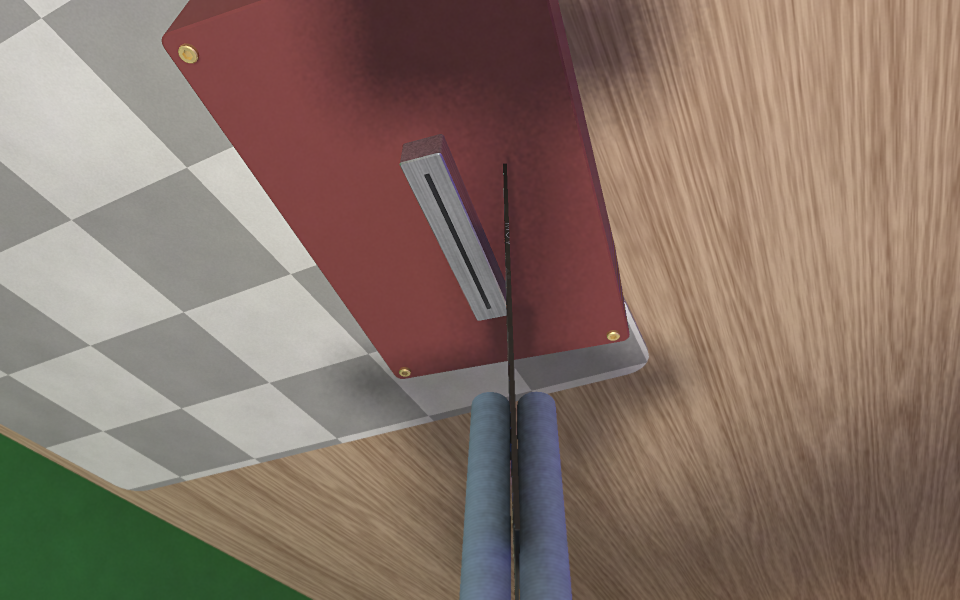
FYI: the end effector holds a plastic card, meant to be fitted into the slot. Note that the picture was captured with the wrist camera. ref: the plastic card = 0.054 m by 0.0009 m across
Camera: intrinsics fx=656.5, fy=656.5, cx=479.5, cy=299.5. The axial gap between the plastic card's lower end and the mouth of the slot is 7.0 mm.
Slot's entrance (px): x=461, y=248
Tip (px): x=506, y=240
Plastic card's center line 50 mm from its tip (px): x=511, y=407
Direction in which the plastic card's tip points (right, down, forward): [0.00, -0.79, 0.61]
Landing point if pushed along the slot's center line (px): x=506, y=223

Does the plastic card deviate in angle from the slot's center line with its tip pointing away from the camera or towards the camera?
Towards

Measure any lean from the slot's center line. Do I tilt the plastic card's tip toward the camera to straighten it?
No.

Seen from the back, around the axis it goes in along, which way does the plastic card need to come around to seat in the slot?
Counterclockwise

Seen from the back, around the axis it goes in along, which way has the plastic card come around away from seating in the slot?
Clockwise

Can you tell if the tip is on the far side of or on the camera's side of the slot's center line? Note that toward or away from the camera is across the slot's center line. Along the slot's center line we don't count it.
Camera's side

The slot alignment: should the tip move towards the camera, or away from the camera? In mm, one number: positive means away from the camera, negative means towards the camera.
9.9

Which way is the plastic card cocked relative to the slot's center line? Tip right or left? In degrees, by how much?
Left, 1°

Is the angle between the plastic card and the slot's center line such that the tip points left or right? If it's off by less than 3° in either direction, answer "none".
none
